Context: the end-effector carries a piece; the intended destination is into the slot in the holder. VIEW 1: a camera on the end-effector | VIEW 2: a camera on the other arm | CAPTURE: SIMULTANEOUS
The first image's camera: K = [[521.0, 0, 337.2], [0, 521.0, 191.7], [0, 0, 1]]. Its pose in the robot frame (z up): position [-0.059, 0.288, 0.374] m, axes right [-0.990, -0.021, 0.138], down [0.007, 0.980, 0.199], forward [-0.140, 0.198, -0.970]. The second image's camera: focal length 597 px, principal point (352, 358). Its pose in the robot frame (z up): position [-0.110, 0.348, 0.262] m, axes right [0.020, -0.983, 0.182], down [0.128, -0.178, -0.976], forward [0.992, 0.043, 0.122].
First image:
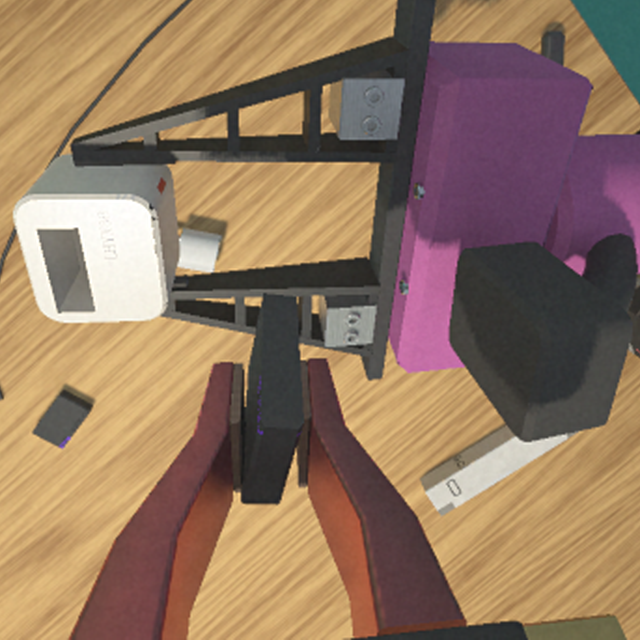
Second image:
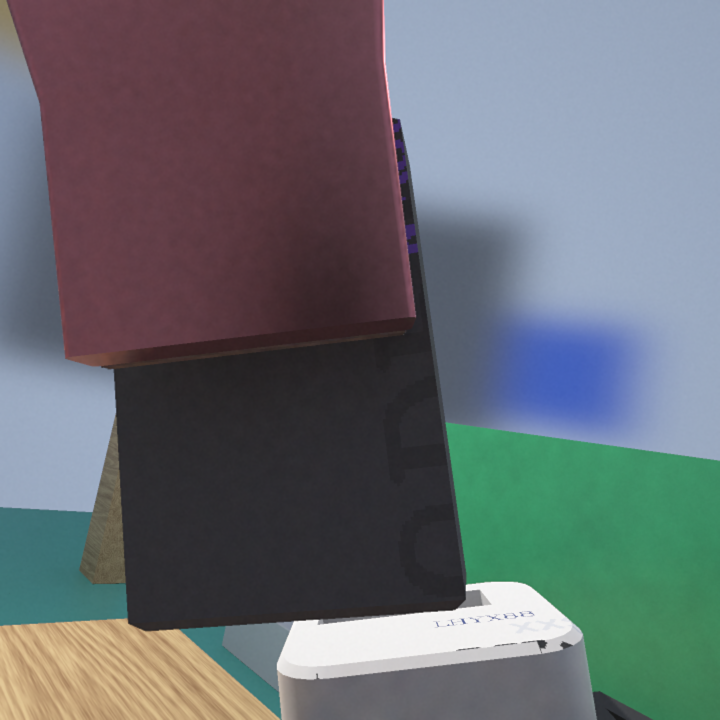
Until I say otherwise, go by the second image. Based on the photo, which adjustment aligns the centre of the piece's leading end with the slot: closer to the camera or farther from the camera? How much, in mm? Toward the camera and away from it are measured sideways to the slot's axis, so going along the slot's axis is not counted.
farther, 52.6 mm

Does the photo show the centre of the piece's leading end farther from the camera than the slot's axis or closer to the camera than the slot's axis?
closer

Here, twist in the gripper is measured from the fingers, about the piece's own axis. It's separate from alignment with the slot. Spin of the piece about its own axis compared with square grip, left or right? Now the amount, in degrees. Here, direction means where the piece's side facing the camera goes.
left, 10°

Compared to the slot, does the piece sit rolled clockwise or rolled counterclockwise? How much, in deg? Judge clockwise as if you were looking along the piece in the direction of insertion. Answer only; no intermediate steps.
clockwise, 10°

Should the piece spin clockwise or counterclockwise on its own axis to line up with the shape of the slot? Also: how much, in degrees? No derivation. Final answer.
counterclockwise, 10°

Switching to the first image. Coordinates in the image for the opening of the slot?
(67, 272)

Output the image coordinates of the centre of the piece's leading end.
(271, 331)

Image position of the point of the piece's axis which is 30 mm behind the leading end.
(270, 433)

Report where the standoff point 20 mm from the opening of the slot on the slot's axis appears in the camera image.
(37, 326)

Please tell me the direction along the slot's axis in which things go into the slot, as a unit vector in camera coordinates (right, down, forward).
[-0.11, -0.48, 0.87]

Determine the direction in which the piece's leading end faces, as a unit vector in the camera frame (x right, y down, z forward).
[-0.11, -0.48, 0.87]

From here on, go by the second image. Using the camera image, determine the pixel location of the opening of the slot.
(402, 606)

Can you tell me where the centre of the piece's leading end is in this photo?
(304, 609)

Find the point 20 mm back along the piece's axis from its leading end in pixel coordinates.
(280, 360)

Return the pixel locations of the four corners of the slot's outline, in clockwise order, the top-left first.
(321, 607), (479, 589), (492, 604), (317, 625)

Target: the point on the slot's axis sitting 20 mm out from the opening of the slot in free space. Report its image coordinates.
(387, 482)

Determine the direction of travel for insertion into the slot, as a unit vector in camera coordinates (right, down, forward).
[0.11, 0.98, -0.14]

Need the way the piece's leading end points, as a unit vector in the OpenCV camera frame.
[0.12, 0.98, -0.15]

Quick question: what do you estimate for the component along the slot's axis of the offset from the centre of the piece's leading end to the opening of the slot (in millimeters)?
14.4 mm

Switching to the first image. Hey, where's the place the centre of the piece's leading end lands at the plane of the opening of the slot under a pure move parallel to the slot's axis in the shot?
(271, 294)
